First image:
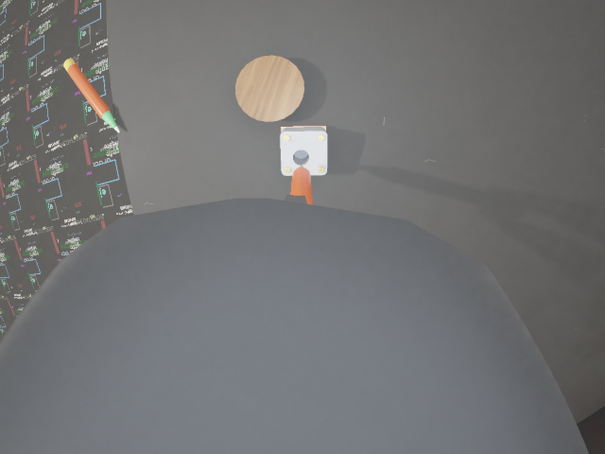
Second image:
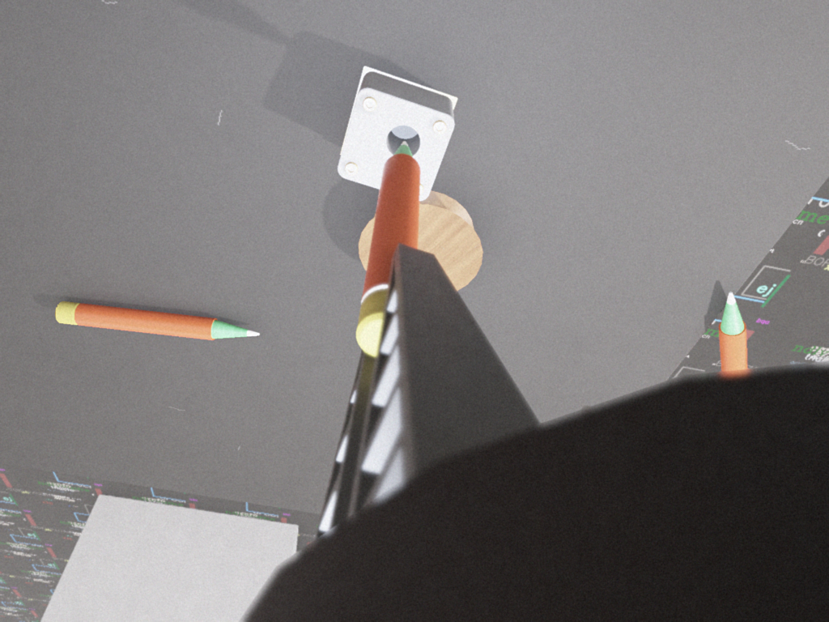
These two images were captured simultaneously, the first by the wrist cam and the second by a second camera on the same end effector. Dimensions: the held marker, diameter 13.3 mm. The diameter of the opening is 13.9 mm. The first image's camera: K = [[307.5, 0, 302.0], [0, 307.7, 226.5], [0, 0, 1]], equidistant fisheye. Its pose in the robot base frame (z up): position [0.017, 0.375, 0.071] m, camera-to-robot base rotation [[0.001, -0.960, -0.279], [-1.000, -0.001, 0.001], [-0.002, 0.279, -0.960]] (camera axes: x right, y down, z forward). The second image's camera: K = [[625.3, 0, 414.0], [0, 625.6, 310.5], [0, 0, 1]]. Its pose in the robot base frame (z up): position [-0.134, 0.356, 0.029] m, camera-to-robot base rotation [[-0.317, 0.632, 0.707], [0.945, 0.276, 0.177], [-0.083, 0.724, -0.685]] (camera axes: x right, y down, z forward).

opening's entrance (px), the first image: (301, 157)
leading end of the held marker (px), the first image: (301, 165)
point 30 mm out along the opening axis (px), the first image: (300, 167)
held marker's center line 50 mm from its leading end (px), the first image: (301, 186)
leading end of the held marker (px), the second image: (404, 142)
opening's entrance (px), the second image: (403, 142)
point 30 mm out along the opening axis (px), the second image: (400, 172)
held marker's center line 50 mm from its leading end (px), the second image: (398, 200)
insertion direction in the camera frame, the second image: [0.02, -0.59, 0.81]
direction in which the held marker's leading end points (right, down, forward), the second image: [0.02, -0.59, 0.81]
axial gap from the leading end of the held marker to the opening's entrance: 10.9 mm
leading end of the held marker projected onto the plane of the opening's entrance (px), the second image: (405, 132)
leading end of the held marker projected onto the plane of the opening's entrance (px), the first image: (301, 162)
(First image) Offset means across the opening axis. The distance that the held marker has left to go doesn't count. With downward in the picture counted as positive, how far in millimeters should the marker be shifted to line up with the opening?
-4.0 mm
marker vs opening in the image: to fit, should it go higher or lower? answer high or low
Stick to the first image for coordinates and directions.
high
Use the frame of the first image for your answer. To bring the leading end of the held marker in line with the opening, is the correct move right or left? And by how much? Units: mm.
left, 0.4 mm
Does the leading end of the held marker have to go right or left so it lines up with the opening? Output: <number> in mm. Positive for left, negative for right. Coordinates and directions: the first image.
0.4
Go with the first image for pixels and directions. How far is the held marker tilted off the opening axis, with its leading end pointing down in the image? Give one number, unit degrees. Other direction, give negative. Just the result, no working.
0
